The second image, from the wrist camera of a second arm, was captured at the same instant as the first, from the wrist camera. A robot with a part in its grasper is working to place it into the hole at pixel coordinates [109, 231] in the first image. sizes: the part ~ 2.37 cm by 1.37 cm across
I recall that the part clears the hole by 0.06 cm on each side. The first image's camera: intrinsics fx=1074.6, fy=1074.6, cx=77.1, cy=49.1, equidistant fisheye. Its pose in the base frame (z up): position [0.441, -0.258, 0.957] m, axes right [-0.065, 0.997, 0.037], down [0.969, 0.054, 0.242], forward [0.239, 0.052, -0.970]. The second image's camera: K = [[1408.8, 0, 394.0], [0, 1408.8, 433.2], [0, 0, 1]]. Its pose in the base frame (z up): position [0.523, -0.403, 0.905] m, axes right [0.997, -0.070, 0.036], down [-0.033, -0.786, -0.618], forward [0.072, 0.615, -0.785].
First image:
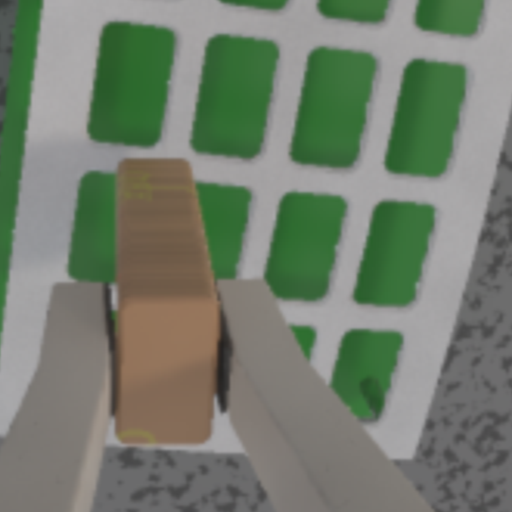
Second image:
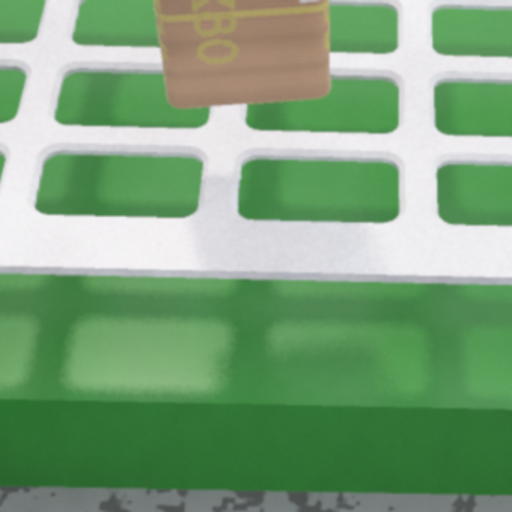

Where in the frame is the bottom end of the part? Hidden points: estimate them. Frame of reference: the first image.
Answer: (153, 216)
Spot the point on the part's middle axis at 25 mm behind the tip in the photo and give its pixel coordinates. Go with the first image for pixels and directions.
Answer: (157, 273)
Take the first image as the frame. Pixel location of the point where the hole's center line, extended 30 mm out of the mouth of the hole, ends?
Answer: (120, 299)
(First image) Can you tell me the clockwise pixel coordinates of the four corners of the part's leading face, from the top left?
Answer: (121, 160), (187, 160), (183, 270), (120, 270)
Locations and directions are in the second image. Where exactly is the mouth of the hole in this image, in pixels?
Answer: (319, 184)
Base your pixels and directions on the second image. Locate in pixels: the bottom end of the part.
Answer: (247, 75)
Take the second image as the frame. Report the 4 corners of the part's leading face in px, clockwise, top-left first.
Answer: (169, 53), (317, 42), (325, 98), (173, 109)
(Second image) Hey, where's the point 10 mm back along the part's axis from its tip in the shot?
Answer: (242, 21)
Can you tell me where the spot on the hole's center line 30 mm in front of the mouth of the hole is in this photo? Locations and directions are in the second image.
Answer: (317, 19)
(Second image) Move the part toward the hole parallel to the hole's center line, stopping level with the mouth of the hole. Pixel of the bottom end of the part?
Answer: (251, 158)
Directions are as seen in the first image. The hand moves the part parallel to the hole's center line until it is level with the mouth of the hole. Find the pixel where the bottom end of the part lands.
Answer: (145, 185)
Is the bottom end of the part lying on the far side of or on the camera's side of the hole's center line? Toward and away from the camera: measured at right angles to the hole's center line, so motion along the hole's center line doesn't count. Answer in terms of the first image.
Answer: Camera's side
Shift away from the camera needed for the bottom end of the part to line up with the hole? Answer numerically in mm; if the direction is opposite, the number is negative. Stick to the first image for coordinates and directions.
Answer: 8.2
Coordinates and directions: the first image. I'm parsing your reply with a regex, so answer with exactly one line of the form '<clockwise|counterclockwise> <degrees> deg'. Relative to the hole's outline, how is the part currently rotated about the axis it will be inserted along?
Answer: counterclockwise 8 deg
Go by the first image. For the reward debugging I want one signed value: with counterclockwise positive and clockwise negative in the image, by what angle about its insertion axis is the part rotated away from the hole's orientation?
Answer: 8°
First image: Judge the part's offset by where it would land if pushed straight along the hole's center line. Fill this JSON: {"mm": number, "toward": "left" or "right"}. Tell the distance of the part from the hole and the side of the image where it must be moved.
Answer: {"mm": 8.9, "toward": "left"}
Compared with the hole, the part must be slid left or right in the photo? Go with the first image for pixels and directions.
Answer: Left
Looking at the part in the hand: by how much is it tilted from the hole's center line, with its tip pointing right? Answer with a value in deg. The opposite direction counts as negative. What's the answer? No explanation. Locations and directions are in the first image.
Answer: 4
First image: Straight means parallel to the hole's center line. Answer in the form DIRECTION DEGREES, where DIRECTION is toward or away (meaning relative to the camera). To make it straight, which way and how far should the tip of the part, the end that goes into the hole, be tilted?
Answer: toward 2
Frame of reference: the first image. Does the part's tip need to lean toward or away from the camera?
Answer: It needs to lean toward the camera.
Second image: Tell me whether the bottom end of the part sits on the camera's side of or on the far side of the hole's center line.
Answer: Far side
